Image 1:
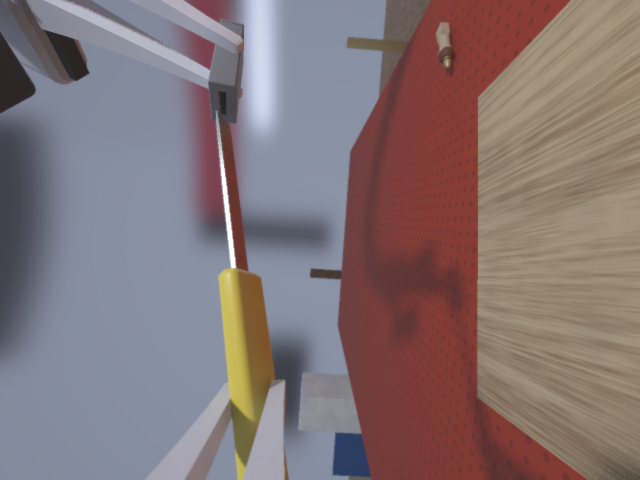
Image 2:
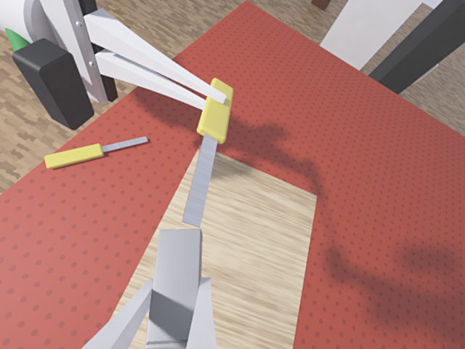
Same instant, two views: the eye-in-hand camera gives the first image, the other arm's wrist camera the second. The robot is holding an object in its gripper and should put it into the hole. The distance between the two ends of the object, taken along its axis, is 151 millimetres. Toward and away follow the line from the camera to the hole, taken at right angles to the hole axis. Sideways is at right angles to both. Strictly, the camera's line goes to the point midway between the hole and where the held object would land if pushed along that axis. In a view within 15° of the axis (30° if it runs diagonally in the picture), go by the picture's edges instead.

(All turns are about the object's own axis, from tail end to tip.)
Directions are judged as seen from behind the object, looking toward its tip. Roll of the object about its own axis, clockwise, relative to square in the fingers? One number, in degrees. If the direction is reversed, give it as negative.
-15.1
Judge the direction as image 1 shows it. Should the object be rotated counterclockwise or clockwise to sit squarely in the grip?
Clockwise
